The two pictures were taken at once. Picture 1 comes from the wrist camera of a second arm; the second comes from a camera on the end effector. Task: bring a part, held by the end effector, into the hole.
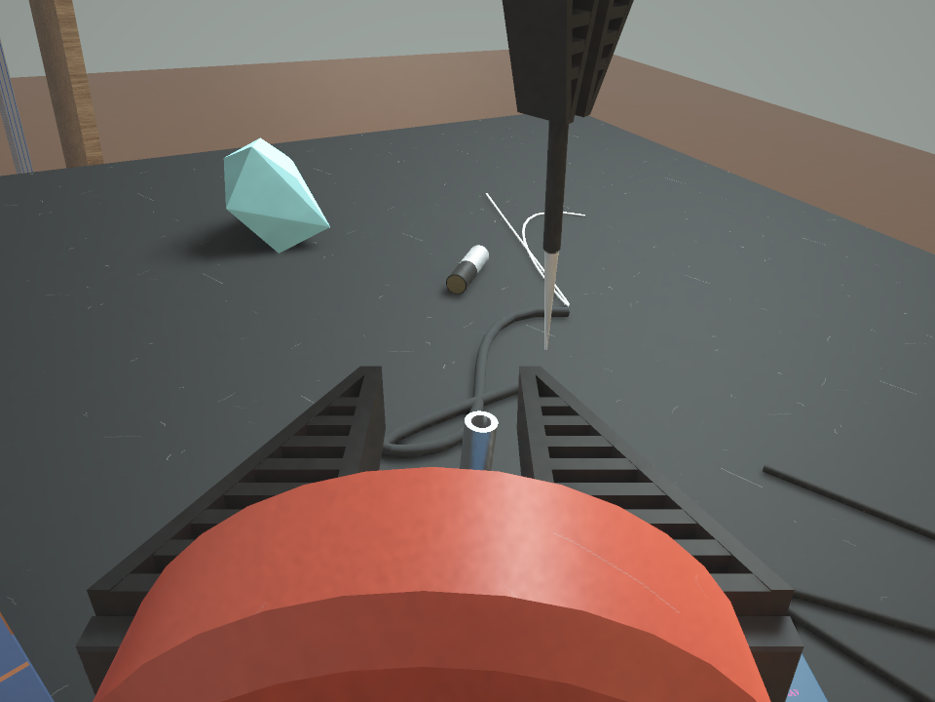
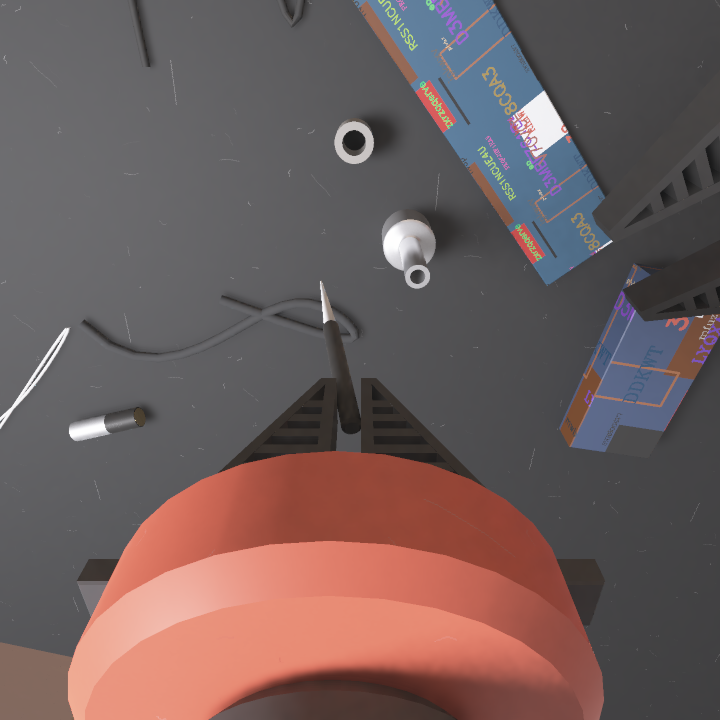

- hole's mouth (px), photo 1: (481, 421)
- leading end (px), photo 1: (545, 349)
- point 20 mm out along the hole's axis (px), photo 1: (487, 374)
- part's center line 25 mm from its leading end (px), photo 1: (549, 296)
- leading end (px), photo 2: (321, 281)
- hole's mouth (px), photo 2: (417, 276)
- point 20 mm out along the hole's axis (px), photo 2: (421, 292)
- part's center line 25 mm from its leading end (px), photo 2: (326, 304)
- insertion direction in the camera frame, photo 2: [0.00, -0.50, 0.87]
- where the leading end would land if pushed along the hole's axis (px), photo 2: (322, 275)
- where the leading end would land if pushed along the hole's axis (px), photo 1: (543, 365)
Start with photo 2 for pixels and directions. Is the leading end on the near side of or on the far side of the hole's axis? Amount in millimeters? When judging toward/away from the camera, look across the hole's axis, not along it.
near side, 3 mm
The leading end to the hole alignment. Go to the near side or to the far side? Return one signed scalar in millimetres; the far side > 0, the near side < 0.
3
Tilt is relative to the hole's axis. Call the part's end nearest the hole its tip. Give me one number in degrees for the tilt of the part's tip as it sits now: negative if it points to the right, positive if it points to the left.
+8°
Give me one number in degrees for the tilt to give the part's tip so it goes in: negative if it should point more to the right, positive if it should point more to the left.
-8°
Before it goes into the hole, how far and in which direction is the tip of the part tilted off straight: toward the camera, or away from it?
2° toward the camera
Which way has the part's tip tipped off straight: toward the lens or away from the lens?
Toward the lens, by 2°.
